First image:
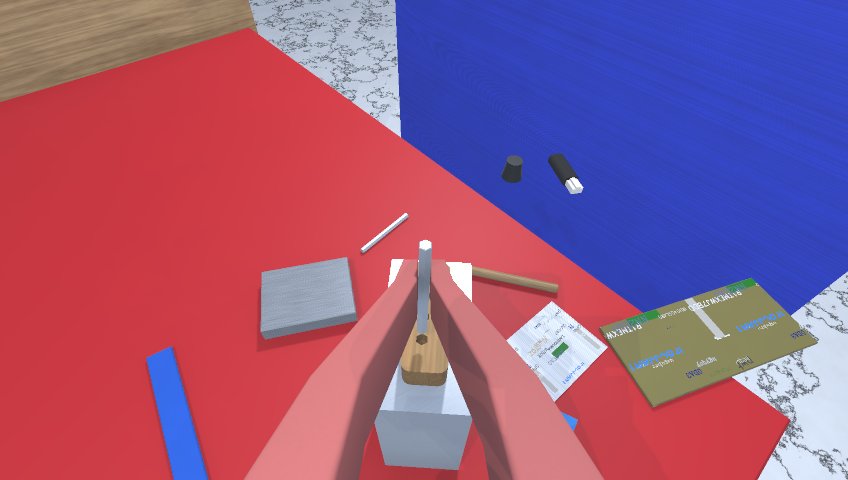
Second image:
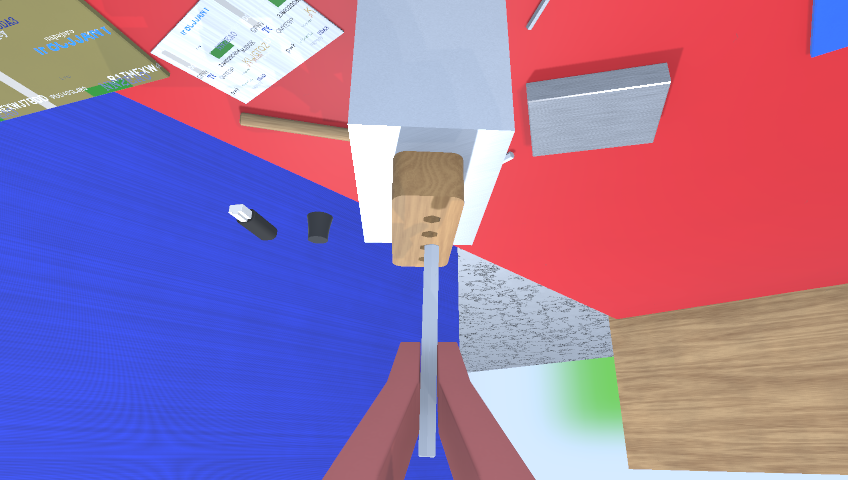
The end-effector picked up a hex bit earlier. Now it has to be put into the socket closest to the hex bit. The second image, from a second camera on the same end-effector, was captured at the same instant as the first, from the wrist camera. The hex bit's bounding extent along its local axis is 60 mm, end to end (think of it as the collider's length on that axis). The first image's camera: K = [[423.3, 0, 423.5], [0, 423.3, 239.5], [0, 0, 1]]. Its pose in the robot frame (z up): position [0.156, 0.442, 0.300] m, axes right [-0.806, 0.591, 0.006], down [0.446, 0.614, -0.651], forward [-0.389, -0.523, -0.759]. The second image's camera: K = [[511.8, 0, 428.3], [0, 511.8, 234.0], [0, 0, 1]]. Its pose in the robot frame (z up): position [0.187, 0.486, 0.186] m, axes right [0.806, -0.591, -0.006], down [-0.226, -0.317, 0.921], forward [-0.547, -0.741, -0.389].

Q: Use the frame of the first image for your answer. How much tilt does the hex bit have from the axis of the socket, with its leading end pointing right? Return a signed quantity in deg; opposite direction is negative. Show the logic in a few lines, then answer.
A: Leading end at [421, 329]
50 mm back along its center line: [424, 262]
If it were straight, that would be at [422, 262]
The difference has a component of 2.5 px right
At about 2.73 px/mm, that's 2.5 / 2.73 = 0.9 mm
Its tail end leans asin(0.9 / 50) = 1° that way, so its leading end points left
Answer: -1
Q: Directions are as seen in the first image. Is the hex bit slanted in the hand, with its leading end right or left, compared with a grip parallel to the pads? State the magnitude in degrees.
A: 1° left
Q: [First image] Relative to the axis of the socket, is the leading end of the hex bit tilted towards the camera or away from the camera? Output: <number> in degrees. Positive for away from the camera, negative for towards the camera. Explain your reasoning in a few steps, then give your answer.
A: Leading end at [421, 329]
50 mm back along its center line: [424, 262]
If it were straight, that would be at [422, 262]
The difference has a component of 0.1 px towards the camera
At about 2.17 px/mm, that's 0.1 / 2.17 = 0.0 mm
Its tail end leans asin(0.0 / 50) = 0° that way
Answer: 0
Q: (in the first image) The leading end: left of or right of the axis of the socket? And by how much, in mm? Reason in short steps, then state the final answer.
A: Leading end at [421, 329], socket at [421, 339]
Gap along the axis ≈ 9.2 mm
Pushed straight in, it lands at [421, 339]
Its miss has a component of 0.0 px right
Scale that way ≈ 2.12 px/mm
Offset = 0.0 / 2.12 = 0.0 mm
Answer: 0.0 mm
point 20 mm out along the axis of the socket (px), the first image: [421, 317]
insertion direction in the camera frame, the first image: [-0.01, 0.65, 0.76]
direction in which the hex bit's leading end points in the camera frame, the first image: [-0.02, 0.65, 0.76]
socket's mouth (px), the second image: [431, 219]
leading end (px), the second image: [431, 246]
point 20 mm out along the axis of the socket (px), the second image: [431, 279]
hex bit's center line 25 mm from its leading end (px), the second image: [429, 325]
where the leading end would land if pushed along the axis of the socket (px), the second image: [431, 219]
